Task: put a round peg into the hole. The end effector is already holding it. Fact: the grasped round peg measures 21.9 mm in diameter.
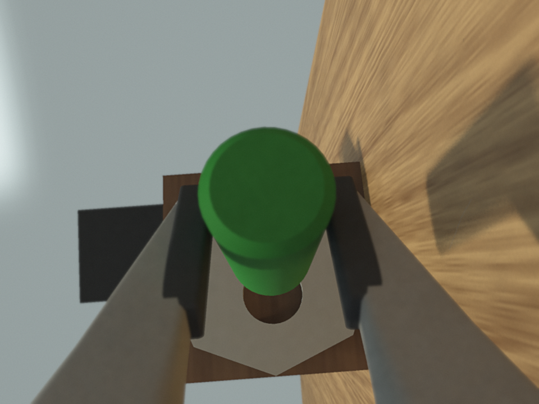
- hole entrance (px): (272, 293)
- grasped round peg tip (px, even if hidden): (270, 255)
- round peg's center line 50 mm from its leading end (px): (267, 206)
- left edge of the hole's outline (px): (242, 293)
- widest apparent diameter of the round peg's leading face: 65 px
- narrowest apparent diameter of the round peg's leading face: 64 px
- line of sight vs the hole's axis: 6°
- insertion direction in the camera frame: [0.01, 0.28, 0.96]
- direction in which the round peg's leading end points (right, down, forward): [0.01, 0.28, 0.96]
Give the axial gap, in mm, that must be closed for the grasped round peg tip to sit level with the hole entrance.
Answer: Hard to tell from nearly end-on: roughly 70 to 93 mm. A look from the side would help.
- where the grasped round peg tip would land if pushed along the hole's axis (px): (272, 288)
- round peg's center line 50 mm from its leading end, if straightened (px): (267, 206)
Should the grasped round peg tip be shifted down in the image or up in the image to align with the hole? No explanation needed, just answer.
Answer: down
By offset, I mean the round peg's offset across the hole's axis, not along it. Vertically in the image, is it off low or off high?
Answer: High
